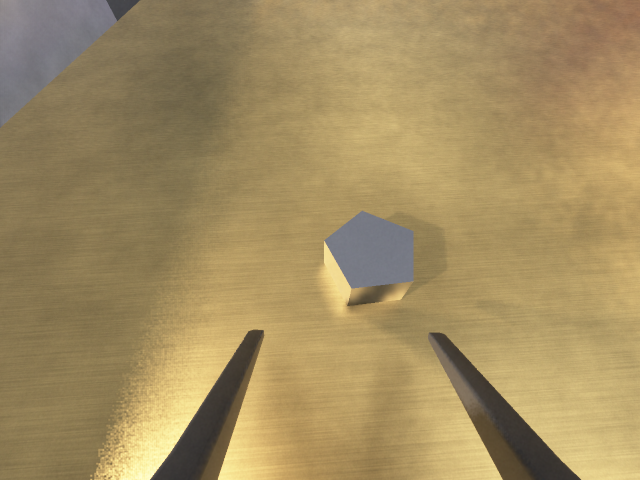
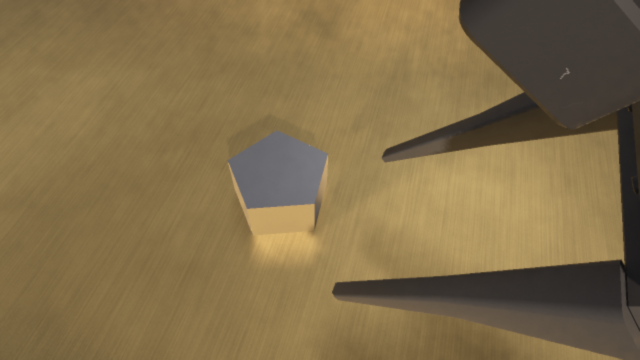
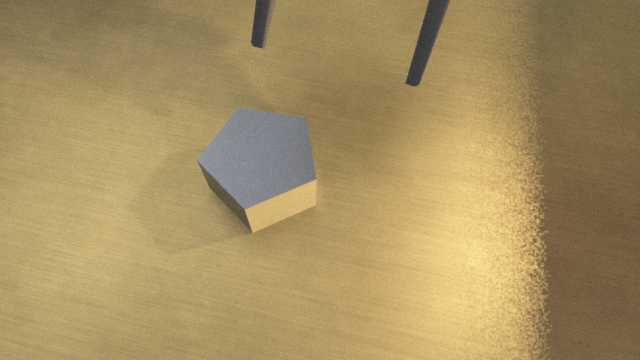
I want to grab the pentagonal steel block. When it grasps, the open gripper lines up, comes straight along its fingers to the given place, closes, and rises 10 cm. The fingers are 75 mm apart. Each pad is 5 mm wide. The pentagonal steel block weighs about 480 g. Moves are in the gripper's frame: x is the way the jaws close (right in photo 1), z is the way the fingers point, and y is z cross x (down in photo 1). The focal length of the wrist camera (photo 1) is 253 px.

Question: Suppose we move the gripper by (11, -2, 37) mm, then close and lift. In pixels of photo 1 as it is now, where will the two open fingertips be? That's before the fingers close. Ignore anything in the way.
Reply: (296, 291) and (422, 293)

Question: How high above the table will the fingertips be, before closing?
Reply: 17 mm

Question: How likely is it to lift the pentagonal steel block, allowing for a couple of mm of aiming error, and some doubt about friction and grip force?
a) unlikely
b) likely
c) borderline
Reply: c
